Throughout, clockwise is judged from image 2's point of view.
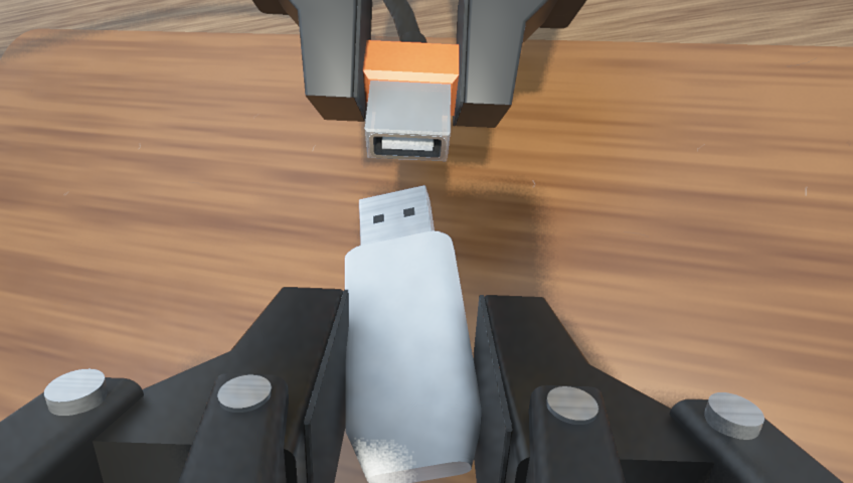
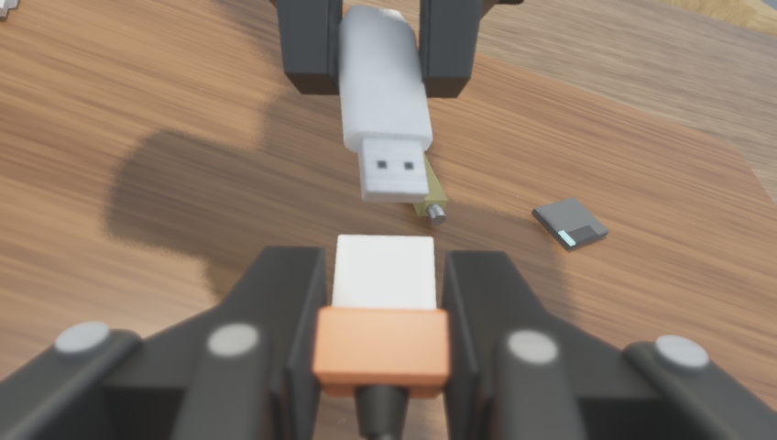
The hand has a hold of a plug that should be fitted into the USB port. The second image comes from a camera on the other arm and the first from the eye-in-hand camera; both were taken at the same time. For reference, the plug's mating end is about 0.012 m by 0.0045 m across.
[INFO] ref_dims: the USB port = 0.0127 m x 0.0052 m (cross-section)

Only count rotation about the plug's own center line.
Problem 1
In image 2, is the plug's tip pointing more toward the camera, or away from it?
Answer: Toward
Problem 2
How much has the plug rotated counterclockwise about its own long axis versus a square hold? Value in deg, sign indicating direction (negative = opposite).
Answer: -14
